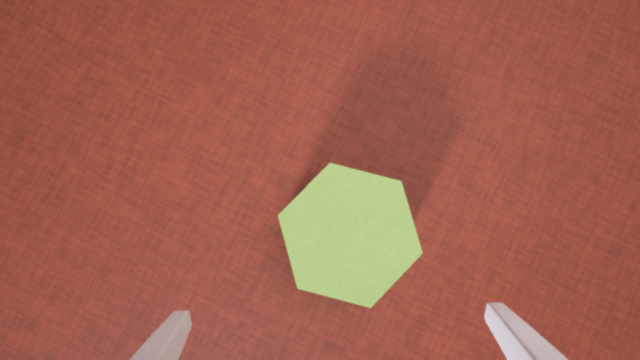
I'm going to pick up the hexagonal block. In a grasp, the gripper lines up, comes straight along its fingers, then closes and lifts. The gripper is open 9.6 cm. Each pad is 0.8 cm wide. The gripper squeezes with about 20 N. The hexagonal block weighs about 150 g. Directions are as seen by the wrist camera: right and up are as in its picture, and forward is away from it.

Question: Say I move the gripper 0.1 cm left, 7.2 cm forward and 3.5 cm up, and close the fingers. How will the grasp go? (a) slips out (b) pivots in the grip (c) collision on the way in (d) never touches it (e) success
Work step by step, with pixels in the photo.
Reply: Open fingertips: (240, 197) and (416, 193)
Their height above the table: 3.9 cm
Way in: clear.
The fingers overlap it by 0.5 cm from their tips.
They meet a corner or a slope.
That's too steep for friction to hold.
Answer: a
